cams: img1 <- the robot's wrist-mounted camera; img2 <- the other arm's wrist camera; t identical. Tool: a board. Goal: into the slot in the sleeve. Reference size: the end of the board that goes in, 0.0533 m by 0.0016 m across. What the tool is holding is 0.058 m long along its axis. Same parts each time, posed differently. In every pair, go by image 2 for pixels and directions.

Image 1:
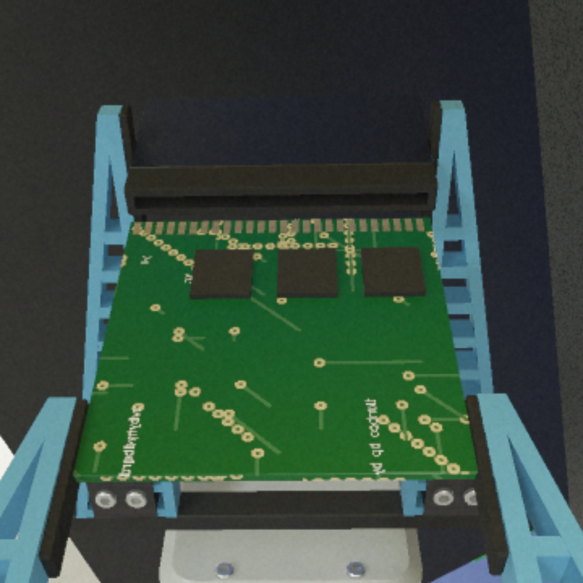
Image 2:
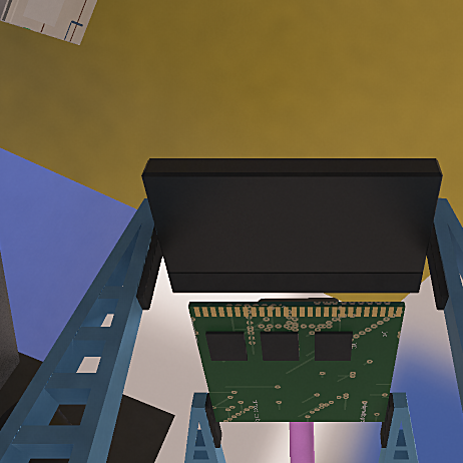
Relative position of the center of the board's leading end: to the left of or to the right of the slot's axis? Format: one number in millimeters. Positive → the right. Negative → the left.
0.0

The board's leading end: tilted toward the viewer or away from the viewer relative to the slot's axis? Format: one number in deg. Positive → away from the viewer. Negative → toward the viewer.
0

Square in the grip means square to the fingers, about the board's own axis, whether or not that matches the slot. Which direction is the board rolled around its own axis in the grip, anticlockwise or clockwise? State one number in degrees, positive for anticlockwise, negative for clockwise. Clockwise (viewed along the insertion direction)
0

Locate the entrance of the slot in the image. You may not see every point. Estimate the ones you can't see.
[296, 284]

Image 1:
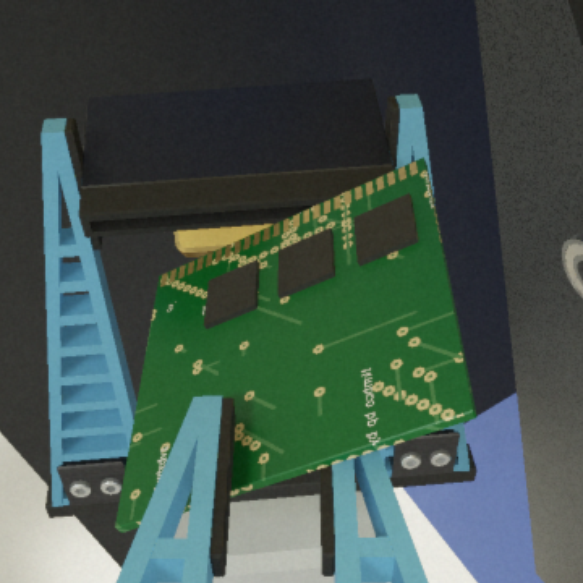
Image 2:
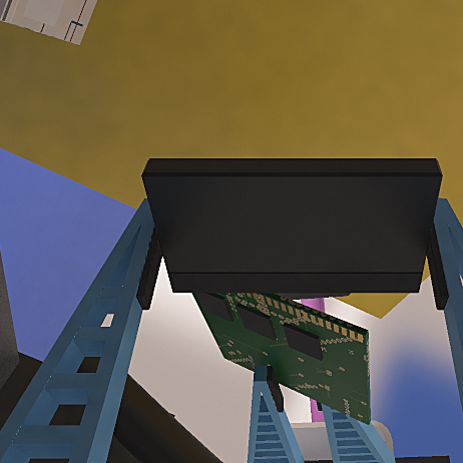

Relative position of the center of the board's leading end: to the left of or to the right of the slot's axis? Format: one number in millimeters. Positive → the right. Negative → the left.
-7.6

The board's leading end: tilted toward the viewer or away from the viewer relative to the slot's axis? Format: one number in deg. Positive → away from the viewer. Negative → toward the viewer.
-8

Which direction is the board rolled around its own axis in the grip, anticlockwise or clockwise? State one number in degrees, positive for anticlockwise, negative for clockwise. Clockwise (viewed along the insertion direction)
27

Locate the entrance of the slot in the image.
[296, 284]

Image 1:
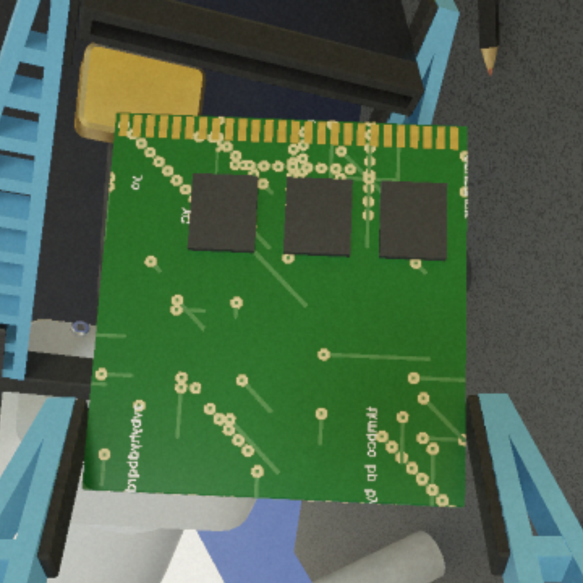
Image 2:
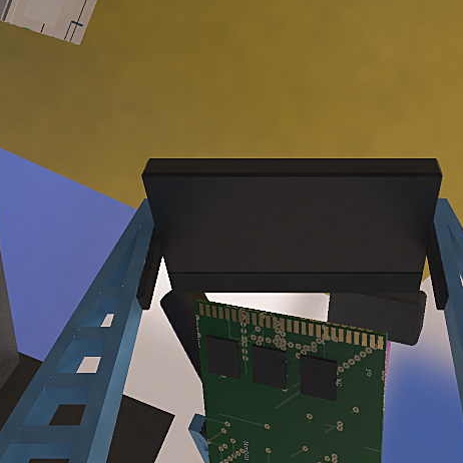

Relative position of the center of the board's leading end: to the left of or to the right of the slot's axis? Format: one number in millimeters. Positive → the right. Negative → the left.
-3.0

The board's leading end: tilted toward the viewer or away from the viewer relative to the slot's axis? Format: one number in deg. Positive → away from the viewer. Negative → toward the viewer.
21

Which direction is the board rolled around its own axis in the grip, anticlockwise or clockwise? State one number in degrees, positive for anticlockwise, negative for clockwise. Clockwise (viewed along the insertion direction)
-1

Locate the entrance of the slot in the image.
[296, 284]

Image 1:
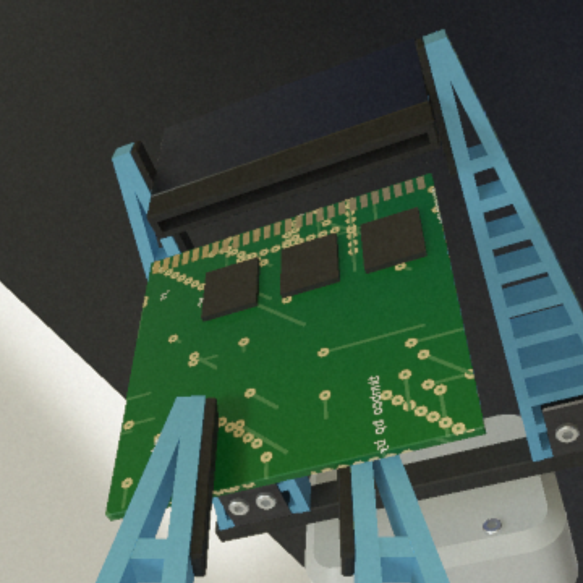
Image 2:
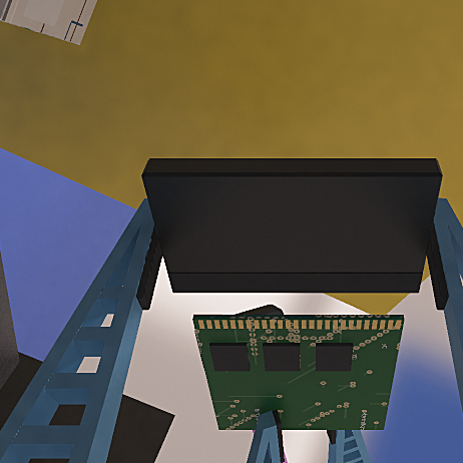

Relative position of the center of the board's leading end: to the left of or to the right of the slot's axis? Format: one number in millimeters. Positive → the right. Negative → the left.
0.4

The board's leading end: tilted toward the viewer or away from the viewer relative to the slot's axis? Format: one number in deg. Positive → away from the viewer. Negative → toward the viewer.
0

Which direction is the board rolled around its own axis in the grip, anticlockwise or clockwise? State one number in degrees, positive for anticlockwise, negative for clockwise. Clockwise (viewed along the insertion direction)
20

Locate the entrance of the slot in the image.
[296, 284]
